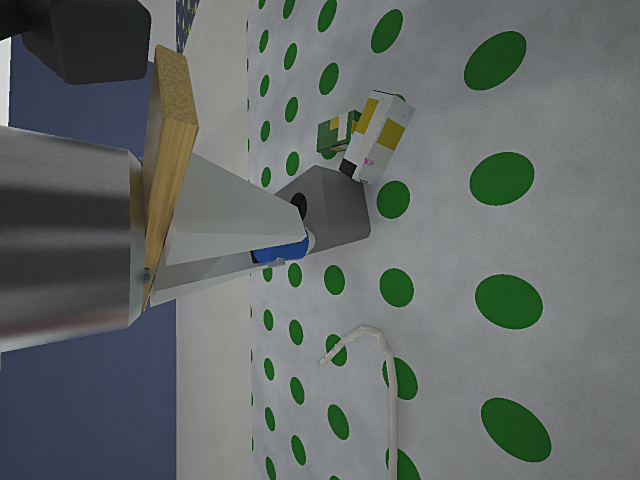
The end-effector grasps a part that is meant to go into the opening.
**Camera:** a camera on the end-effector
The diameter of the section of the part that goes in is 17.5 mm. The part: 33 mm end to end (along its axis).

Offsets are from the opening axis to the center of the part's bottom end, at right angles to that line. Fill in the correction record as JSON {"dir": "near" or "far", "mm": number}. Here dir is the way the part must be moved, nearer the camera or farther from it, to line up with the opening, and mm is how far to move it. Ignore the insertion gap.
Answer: {"dir": "far", "mm": 16.7}
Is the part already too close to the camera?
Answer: Yes
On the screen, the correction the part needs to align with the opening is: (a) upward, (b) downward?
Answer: (a) upward
